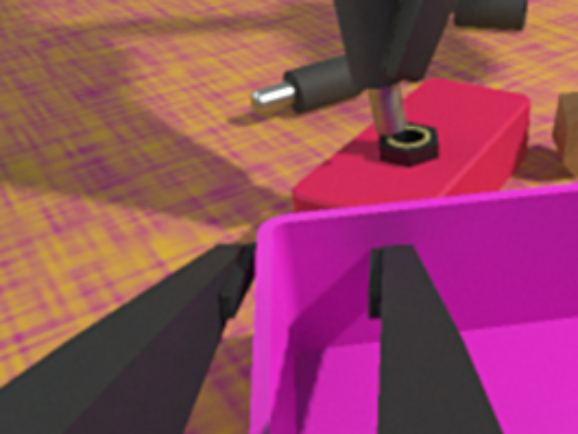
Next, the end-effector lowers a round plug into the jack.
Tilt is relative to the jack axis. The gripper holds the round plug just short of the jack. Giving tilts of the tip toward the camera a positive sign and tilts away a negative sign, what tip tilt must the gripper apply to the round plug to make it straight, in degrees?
-5°
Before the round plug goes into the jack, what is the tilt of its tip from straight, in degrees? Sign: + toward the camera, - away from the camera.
+5°
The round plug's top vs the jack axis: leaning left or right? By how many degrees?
8 deg left
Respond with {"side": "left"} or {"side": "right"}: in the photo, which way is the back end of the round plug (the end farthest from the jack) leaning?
{"side": "left"}
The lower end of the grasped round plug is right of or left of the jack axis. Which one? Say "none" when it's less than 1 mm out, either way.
left
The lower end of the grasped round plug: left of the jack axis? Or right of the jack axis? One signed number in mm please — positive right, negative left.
-3.9
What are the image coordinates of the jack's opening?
x=408, y=136
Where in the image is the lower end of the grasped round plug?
x=392, y=132
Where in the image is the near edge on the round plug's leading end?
x=392, y=136
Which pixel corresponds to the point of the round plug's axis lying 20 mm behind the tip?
x=376, y=53
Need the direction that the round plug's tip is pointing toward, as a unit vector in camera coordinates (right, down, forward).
[0.18, 0.84, 0.51]
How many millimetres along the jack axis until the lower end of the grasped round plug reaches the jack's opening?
0.6 mm
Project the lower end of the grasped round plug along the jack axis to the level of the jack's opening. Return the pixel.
x=392, y=134
